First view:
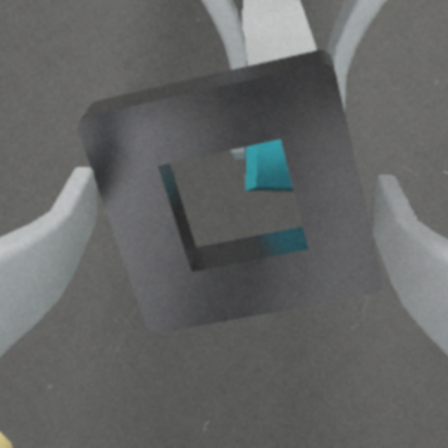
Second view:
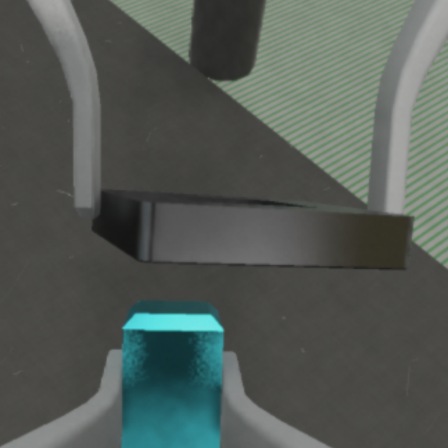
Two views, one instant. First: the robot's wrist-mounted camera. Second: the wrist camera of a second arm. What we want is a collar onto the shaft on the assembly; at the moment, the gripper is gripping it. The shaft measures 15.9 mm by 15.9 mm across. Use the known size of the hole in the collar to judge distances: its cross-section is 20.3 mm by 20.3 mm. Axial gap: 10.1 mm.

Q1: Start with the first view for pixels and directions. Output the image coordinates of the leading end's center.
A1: (236, 186)

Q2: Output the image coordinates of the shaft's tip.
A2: (289, 158)

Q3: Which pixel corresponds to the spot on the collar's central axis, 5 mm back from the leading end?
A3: (235, 199)

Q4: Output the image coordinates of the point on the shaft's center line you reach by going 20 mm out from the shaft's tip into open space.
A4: (297, 210)

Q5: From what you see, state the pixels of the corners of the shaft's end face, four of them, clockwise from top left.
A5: (258, 127), (323, 129), (319, 188), (256, 186)

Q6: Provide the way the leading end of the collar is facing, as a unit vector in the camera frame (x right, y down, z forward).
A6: [0.05, -0.32, 0.94]

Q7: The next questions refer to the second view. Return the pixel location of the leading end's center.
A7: (232, 248)

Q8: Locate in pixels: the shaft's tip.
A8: (173, 307)

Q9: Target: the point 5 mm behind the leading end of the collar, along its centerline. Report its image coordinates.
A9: (234, 218)

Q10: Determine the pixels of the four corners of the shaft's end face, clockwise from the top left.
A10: (139, 300), (207, 301), (210, 315), (135, 314)

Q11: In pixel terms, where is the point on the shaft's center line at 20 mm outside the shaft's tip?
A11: (175, 188)

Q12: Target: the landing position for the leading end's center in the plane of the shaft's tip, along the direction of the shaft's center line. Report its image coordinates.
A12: (230, 307)

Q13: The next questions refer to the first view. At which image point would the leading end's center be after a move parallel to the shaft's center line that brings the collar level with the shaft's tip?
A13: (237, 161)

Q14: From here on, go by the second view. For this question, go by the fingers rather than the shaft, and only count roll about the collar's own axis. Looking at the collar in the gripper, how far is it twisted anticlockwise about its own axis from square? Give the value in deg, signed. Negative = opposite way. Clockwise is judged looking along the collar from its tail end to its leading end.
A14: 16

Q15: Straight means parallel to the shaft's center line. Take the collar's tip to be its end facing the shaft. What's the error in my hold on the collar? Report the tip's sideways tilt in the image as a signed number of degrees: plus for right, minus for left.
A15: -3°

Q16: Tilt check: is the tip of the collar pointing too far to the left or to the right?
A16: left

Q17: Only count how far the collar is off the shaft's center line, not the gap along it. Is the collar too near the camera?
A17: No

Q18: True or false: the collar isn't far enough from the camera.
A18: False

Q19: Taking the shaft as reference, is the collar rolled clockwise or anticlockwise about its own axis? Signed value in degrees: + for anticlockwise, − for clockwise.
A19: 16
